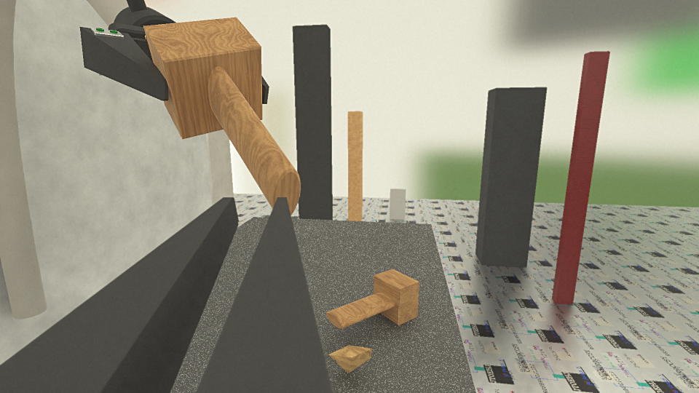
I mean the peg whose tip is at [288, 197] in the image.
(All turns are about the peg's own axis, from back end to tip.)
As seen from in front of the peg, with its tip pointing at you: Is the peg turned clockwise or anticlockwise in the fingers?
anticlockwise
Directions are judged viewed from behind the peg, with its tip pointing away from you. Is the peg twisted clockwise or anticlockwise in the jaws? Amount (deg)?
clockwise, 16 degrees
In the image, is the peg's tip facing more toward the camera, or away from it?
toward
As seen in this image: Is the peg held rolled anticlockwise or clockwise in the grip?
anticlockwise
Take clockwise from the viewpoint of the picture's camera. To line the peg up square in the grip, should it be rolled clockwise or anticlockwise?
clockwise
